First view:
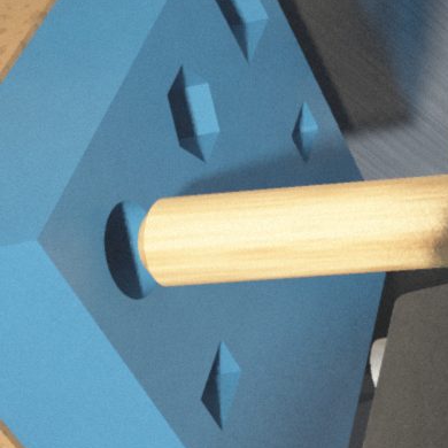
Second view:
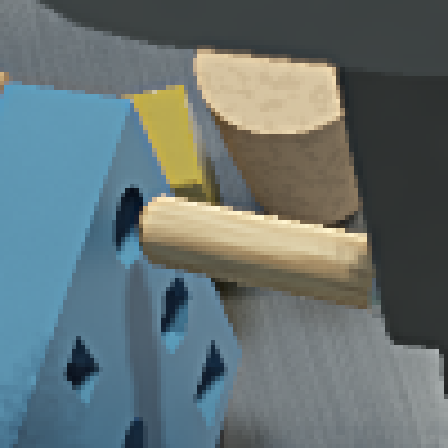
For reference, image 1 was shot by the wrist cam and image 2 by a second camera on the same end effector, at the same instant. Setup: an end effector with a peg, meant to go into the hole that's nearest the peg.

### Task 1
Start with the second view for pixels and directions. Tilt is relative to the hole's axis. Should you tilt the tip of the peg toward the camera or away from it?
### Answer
toward
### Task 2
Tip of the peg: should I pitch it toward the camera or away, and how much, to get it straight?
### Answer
Toward, 5°
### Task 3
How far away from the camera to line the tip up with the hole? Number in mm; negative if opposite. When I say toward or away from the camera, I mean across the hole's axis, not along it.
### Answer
0
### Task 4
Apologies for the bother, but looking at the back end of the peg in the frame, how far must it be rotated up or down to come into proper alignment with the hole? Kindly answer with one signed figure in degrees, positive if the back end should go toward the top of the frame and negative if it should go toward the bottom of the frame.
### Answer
+3°
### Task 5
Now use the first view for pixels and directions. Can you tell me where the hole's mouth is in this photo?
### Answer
(133, 249)
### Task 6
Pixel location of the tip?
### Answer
(153, 242)
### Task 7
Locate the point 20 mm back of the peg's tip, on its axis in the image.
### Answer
(317, 230)
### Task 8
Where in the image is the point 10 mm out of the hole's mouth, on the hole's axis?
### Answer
(212, 235)
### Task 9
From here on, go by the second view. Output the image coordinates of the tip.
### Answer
(148, 228)
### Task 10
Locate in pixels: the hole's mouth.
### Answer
(130, 226)
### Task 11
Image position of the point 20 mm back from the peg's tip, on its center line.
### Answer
(274, 254)
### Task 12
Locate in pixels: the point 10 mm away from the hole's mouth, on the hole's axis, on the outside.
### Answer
(195, 236)
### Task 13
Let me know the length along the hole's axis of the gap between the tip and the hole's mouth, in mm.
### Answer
3
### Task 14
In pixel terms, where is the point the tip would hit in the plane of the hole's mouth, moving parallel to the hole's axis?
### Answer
(131, 226)
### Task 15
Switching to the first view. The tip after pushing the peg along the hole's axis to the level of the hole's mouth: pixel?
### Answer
(133, 246)
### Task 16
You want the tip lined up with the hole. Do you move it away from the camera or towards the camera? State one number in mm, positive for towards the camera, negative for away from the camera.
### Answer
0
